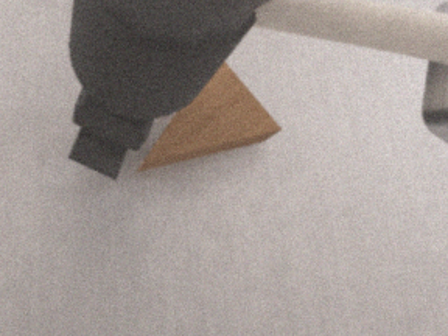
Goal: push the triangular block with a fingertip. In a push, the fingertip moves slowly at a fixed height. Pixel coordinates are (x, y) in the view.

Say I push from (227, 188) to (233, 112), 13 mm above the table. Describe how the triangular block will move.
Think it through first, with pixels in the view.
In the view, it goes mostly up.
The center of mass is at (208, 119).
The push's line passes right of the center of mass.
Pushing up, right of the center of mass, turns it counterclockwise.
Answer: It slides, and turns counterclockwise by about 40° (seen from above).
